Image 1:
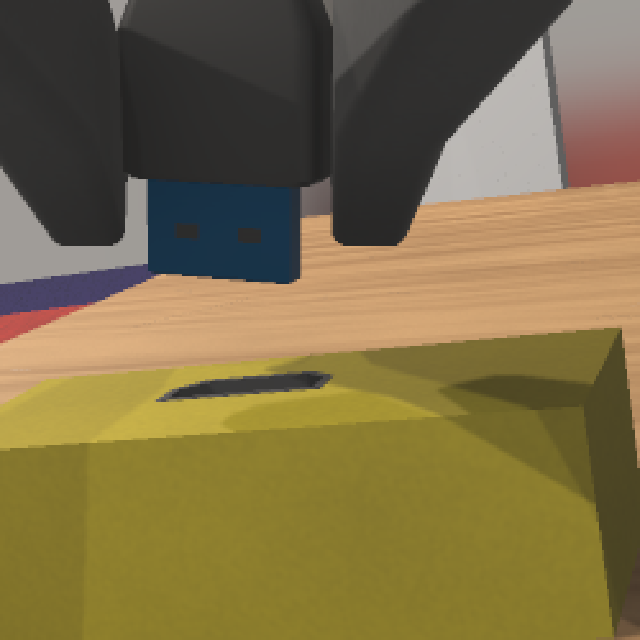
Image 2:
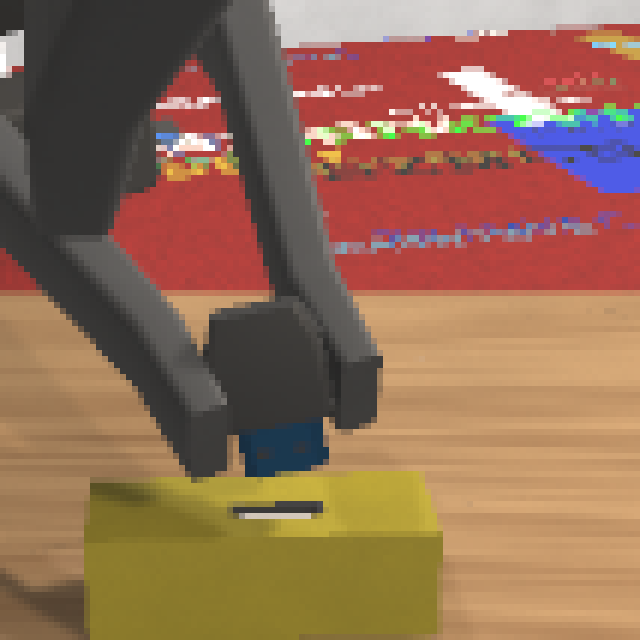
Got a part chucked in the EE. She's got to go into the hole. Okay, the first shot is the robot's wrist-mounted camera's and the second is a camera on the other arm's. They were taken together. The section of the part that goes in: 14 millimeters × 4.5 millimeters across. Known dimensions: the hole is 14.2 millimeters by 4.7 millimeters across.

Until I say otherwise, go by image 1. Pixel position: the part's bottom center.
(228, 274)
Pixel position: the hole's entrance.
(248, 385)
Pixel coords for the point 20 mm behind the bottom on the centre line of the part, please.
(225, 54)
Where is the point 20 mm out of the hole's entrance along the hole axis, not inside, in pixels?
(208, 167)
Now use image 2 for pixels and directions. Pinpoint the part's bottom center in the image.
(287, 468)
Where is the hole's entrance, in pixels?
(276, 511)
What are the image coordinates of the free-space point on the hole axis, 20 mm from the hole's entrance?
(274, 400)
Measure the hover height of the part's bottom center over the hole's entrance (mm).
9.6 mm
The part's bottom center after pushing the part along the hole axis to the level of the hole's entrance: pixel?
(288, 521)
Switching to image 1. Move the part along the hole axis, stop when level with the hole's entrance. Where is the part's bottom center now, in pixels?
(246, 374)
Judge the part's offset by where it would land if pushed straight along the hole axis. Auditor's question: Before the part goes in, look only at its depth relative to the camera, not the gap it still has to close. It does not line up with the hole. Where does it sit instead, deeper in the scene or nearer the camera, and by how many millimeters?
Deeper in the scene, 4.7 mm
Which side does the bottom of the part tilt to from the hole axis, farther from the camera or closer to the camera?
Farther
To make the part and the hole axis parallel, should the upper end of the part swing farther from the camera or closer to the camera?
Farther
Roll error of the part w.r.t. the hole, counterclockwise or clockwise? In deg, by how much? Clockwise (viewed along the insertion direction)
Clockwise, 2°
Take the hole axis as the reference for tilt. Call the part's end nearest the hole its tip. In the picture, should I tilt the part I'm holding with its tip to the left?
No
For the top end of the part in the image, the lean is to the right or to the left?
right
